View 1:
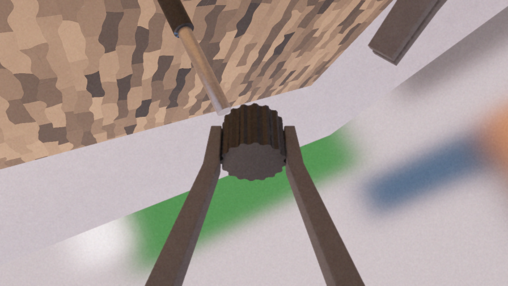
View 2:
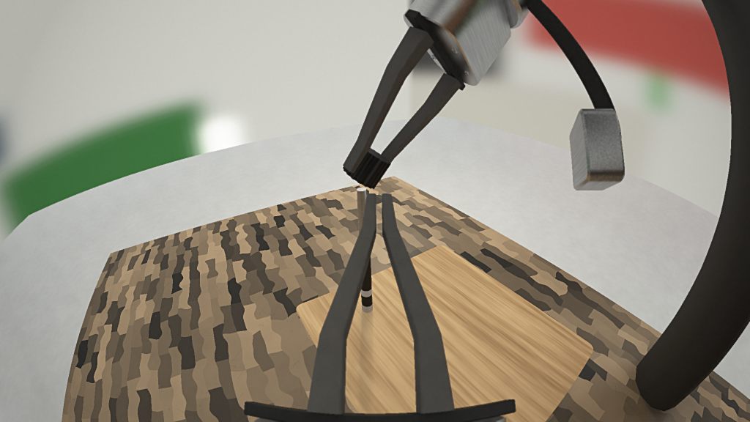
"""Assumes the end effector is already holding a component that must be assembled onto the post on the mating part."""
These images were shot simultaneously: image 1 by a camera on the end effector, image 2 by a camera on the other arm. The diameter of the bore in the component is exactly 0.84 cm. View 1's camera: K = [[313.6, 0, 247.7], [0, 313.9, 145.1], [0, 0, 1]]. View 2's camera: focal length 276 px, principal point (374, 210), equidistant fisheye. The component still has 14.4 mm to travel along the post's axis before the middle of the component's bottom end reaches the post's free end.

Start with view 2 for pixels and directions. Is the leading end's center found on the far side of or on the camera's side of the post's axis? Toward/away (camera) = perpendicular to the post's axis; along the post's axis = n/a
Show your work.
View 2: leading end at (358, 177), post at (361, 189)
View 1: leading end at (252, 124), post at (224, 111)
Let g be the gap along the axis, d the offset away from view 2's camera, and s the offset to the right in view 2
s ≈ -1.5 mm
In view 2 it looks 9.2 mm out along the axis: 0.92 g + 0.39 d = 9.2
In view 1 it looks 9.5 mm across the axis (right is positive): -0.84 d - 0.55 s = 9.5
Solving: g = 14.4 mm, d = -10.3 mm
=> Camera's side
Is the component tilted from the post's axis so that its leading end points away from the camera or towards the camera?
Towards
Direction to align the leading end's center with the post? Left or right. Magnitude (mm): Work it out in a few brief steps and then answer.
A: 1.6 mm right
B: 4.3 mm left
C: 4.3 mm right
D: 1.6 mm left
Leading end at (358, 177), post at (361, 189)
Gap along the axis ≈ 14.4 mm
Pushed straight on, it lands at (359, 194)
Its miss has a component of 1.9 px left
Scale that way ≈ 1.21 px/mm
Offset = 1.9 / 1.21 = 1.6 mm
=> A
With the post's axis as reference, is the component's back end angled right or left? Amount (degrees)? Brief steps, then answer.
Leading end at (358, 177)
20 mm back along its center line: (372, 156)
If it were straight, that would be at (357, 153)
The difference has a component of 14.9 px right
At about 1.31 px/mm, that's 14.9 / 1.31 = 11.4 mm
Its back end leans asin(11.4 / 20) = 35° that way, so its leading end points left
=> 35° right
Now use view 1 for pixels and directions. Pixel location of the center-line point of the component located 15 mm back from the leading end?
(252, 148)
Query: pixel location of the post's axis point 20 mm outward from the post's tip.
(241, 145)
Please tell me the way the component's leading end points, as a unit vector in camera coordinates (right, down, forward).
[0.00, -0.79, 0.62]
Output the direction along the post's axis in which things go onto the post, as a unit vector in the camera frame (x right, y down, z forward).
[-0.44, -0.87, 0.22]
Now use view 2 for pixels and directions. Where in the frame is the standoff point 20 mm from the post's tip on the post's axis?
(360, 166)
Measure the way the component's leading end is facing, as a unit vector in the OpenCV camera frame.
[-0.55, 0.78, 0.30]
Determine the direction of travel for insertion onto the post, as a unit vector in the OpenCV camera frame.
[0.02, 0.89, 0.46]
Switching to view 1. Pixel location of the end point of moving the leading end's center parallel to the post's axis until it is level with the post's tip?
(240, 100)
